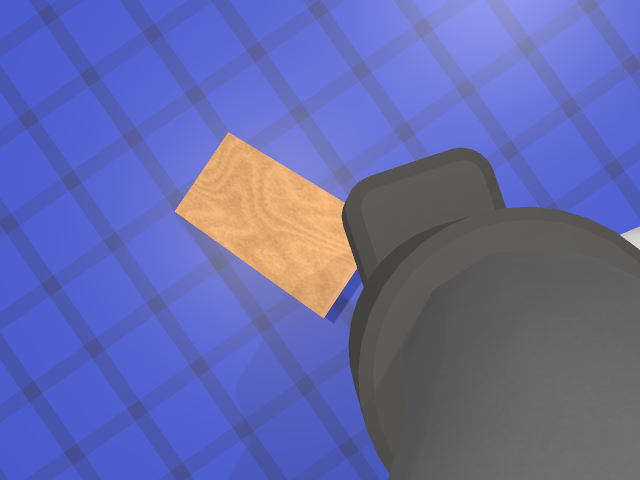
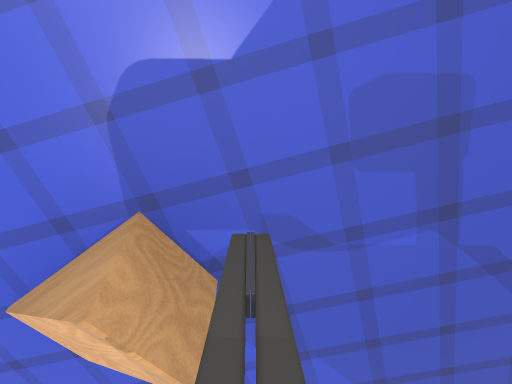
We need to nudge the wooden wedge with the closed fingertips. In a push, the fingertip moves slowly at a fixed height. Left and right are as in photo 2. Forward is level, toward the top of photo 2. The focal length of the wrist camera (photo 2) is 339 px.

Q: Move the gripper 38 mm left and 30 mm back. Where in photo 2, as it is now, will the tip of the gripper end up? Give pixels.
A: (146, 308)

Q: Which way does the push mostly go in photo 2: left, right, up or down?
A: left

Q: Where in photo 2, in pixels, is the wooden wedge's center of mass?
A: (117, 313)

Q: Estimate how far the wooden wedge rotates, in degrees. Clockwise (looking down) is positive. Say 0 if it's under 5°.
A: 0
